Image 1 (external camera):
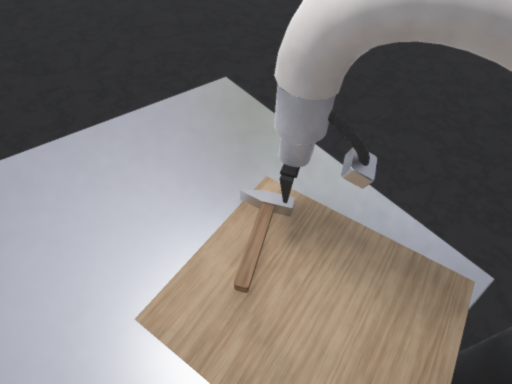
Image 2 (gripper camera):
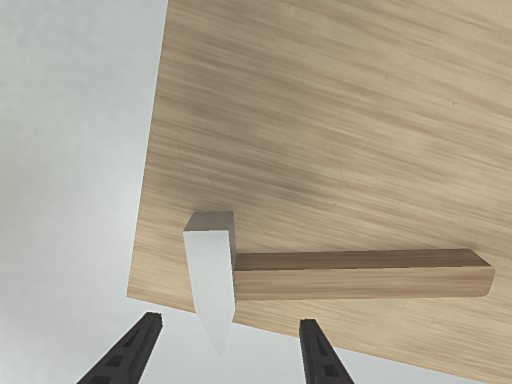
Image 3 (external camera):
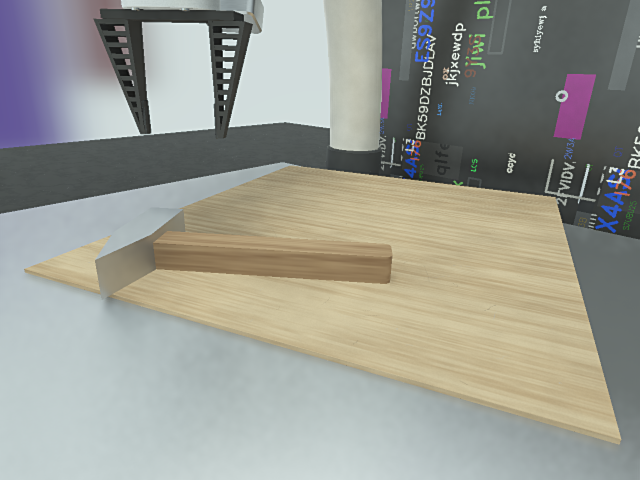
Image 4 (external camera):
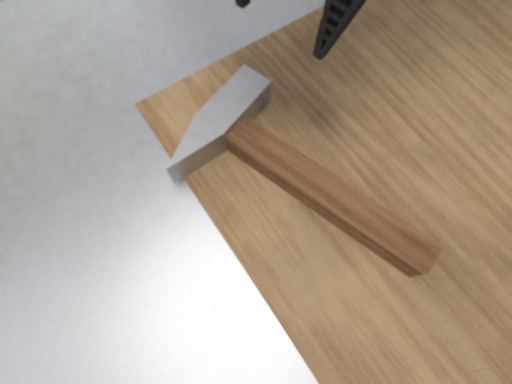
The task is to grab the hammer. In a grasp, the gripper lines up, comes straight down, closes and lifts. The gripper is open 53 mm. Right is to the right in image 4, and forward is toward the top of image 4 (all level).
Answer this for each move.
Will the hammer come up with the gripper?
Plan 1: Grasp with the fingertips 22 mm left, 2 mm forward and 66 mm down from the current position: Yes.
